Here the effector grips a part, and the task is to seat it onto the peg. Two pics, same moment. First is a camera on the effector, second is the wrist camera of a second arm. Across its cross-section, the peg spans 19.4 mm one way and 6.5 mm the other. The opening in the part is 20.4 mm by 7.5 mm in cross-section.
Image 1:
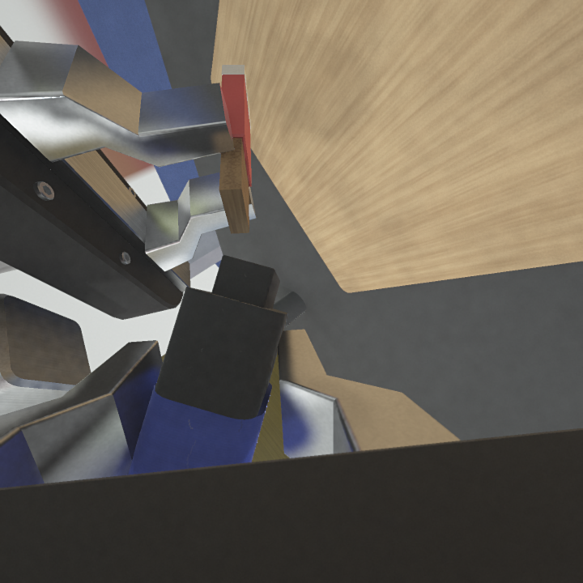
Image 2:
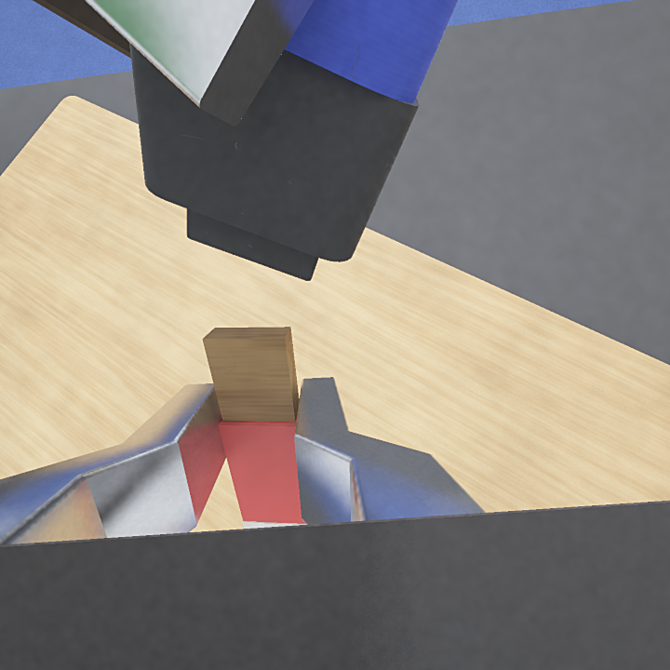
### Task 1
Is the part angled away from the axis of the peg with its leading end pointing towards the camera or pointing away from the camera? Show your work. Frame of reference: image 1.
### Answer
If it were straight, the part would be seen about 58° from end-on
It's seen about 84° from end-on
Its tail end leans 84 - 58 = 26° away from the camera, so its leading end points towards the camera
=> towards
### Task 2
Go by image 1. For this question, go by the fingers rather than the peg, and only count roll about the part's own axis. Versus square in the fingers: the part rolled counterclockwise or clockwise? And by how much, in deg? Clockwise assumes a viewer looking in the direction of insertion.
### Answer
4° counterclockwise
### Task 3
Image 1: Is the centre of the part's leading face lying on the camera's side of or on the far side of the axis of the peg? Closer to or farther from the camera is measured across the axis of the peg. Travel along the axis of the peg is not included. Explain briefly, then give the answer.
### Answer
Image 1: leading end at [256, 269], peg at [235, 213]
Image 2: leading end at [259, 245], peg at [247, 332]
Let g be the gap along the axis, d the offset away from image 1's camera, and s the offset to the right in image 1
s ≈ 6.1 mm
In image 1 it looks 15.9 mm out along the axis: 0.72 g + 0.69 d - 0.03 s = 15.9
In image 2 it looks 19.1 mm out along the axis: 0.92 g - 0.19 d + 0.33 s = 19.1
Solving: g = 19.2 mm, d = 3.2 mm
=> far side
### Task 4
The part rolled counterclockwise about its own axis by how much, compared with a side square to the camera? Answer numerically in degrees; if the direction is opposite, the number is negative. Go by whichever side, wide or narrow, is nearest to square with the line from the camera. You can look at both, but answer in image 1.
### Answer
+10
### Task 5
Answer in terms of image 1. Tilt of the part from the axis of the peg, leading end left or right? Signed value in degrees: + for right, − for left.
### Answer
+16
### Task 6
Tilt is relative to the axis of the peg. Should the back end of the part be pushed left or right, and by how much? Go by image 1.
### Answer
Right, 16°
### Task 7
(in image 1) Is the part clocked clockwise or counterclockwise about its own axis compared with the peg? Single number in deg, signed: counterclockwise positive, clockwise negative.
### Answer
0
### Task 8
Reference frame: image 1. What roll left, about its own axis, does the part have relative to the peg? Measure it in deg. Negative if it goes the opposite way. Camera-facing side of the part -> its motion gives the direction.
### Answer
0
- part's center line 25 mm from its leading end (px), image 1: [232, 349]
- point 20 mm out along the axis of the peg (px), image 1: [235, 265]
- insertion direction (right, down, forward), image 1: [-0.09, -0.88, 0.46]
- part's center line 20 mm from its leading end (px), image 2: [276, 151]
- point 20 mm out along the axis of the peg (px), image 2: [232, 245]
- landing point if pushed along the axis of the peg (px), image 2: [270, 323]
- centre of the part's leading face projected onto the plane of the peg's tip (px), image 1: [254, 221]
